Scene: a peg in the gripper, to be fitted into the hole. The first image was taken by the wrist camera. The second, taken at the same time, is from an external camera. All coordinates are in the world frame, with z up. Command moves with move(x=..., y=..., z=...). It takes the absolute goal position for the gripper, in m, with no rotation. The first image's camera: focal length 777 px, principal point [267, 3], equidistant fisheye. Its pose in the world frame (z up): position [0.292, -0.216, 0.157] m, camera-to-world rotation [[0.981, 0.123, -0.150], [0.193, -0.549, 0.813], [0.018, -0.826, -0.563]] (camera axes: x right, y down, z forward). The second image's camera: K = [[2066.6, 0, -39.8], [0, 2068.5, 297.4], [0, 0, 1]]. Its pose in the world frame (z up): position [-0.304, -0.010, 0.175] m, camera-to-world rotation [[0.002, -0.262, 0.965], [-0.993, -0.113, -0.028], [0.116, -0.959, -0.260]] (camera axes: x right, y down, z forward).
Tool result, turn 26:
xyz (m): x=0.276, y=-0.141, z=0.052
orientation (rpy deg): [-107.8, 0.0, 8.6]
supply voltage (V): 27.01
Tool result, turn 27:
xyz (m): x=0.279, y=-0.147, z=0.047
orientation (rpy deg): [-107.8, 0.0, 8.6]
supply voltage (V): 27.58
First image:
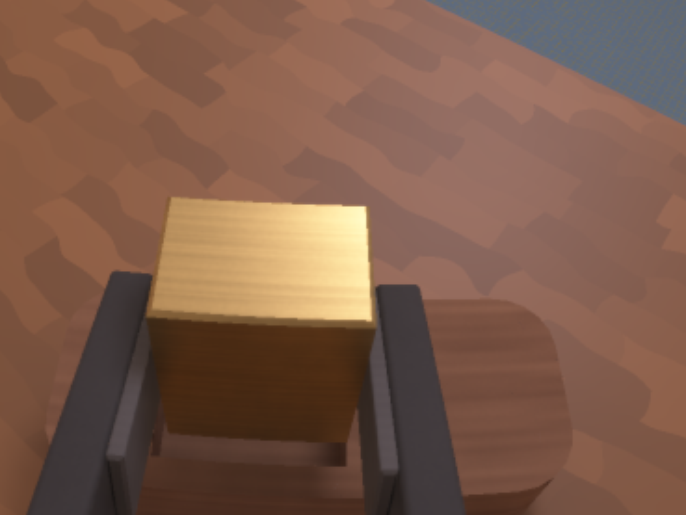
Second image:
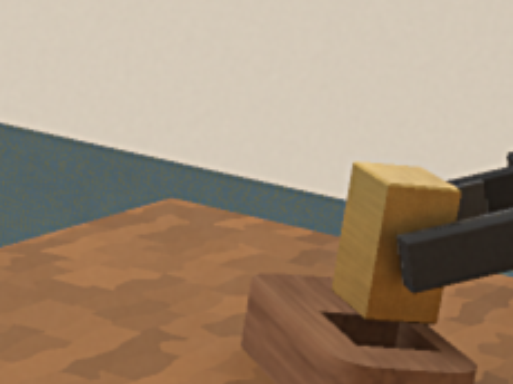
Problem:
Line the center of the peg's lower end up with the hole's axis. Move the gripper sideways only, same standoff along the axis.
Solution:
move(x=0.277, y=-0.147, z=0.047)
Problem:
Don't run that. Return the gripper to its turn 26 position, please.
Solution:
move(x=0.276, y=-0.141, z=0.052)
